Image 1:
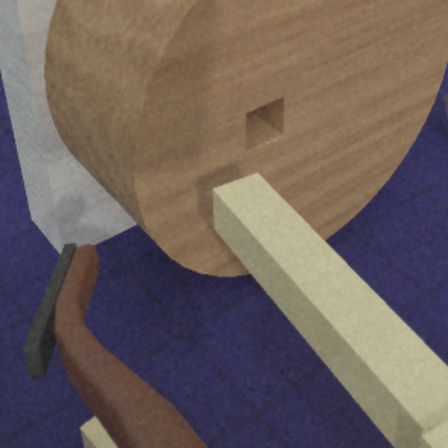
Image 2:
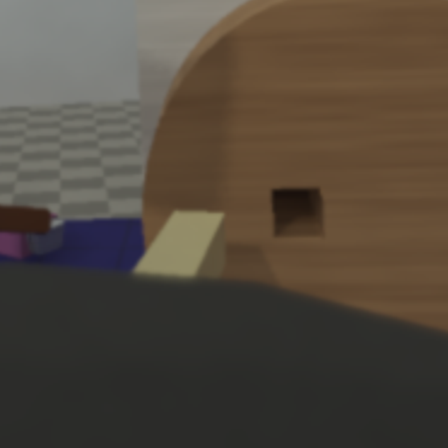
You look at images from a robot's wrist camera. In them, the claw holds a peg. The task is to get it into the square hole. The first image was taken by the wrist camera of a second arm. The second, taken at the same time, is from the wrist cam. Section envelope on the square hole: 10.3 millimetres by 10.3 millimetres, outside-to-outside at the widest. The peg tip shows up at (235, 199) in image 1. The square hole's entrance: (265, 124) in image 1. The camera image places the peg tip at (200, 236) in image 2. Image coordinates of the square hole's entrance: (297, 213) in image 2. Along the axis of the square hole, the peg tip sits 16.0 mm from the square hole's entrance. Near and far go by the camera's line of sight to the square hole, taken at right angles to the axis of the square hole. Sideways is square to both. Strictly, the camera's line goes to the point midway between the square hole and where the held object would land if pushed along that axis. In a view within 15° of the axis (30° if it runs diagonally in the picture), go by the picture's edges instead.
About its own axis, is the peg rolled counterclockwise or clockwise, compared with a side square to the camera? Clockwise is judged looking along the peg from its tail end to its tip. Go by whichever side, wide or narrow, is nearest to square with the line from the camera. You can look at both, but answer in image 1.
Clockwise
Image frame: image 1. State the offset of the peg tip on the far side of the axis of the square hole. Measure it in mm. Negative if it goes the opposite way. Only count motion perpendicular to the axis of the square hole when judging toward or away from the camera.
-12.5
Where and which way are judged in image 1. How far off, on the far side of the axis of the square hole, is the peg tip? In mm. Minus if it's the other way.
-12.5
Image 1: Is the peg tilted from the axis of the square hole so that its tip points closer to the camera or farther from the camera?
Farther
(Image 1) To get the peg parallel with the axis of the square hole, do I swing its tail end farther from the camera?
Yes
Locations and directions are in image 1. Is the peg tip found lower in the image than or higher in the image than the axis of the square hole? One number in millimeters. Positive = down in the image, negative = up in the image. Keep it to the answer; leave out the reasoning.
15.7
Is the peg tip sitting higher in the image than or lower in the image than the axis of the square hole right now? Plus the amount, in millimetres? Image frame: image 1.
Lower, 15.7 mm
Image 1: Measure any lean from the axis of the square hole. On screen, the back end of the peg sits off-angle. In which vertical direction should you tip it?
Up
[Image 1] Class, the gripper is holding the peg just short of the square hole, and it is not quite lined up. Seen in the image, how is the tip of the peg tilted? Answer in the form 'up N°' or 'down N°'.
up 4°
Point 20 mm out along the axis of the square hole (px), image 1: (327, 171)
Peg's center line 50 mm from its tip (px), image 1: (402, 386)
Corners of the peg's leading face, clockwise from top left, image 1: (211, 187), (256, 171), (256, 211), (213, 227)
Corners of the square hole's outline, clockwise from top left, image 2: (271, 189), (321, 188), (323, 238), (273, 239)
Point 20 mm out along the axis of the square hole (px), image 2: (307, 244)
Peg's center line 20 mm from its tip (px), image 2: (183, 268)
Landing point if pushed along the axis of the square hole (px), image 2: (201, 213)
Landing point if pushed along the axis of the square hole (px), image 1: (188, 158)
